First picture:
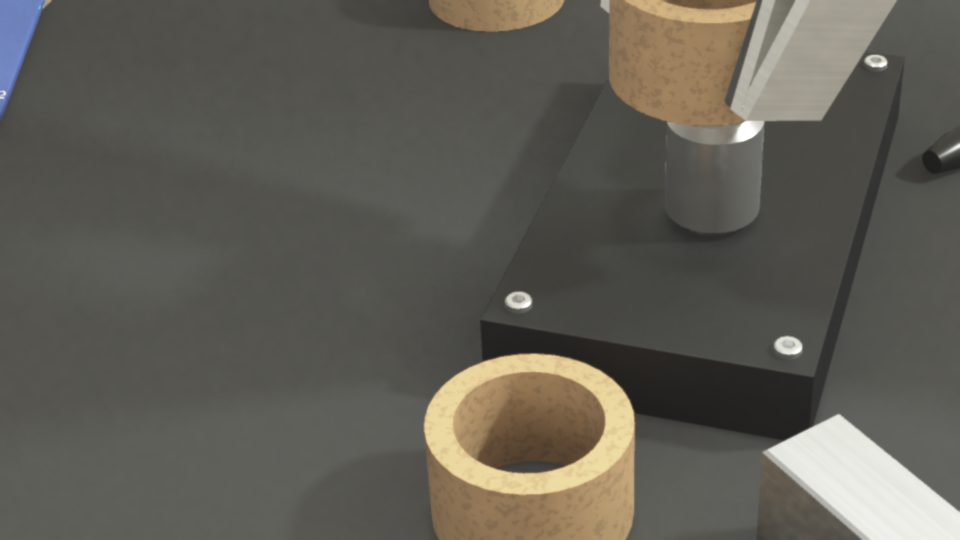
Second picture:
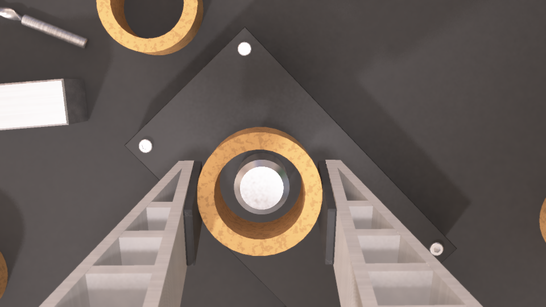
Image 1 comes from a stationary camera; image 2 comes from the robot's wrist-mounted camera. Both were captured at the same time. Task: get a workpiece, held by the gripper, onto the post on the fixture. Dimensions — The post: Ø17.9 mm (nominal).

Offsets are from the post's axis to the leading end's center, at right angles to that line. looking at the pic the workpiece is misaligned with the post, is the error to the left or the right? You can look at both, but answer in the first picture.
to the left

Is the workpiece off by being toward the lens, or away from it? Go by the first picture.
Toward the lens, 2.0 mm.

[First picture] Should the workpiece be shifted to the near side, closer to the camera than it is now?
No

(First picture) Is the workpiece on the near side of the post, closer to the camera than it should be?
Yes
